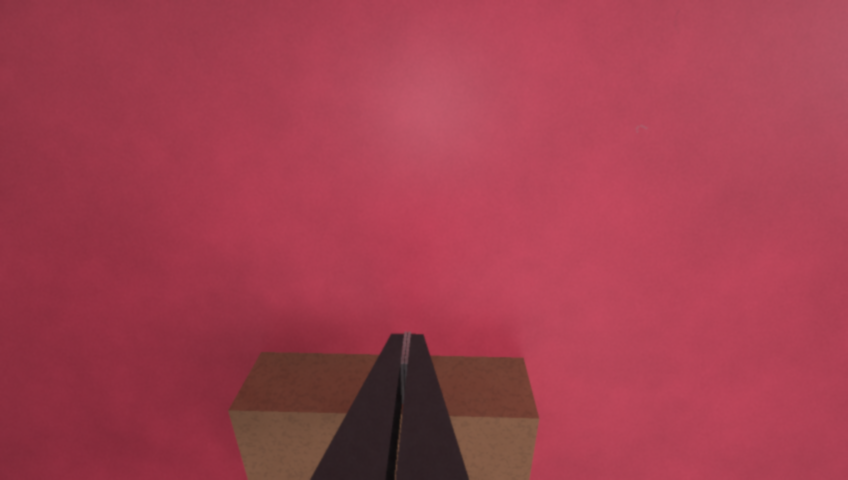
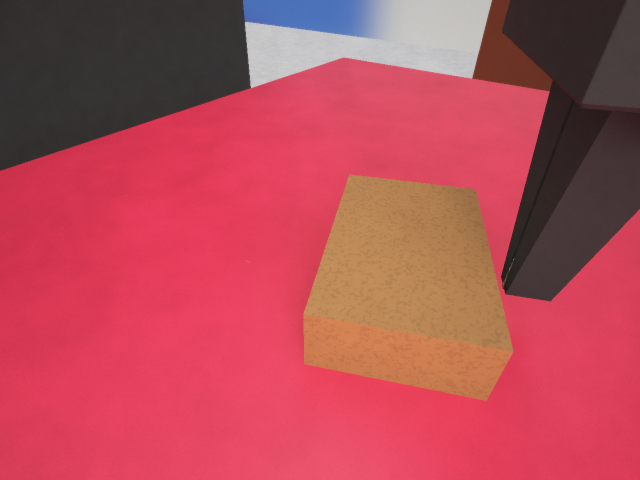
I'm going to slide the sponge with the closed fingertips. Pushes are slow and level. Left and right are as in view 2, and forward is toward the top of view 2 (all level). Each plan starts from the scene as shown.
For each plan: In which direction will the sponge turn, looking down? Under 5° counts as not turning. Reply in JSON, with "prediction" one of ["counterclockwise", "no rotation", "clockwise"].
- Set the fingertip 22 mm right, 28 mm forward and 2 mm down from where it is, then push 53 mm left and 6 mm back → {"prediction": "no rotation"}
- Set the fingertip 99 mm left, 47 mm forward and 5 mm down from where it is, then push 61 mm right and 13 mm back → {"prediction": "clockwise"}
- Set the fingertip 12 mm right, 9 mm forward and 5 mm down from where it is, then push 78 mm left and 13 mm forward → {"prediction": "no rotation"}
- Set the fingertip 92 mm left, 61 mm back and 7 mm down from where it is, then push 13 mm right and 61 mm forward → {"prediction": "clockwise"}
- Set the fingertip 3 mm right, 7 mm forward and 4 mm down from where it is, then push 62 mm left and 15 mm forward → {"prediction": "no rotation"}
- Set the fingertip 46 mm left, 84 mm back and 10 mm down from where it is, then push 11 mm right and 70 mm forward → {"prediction": "counterclockwise"}
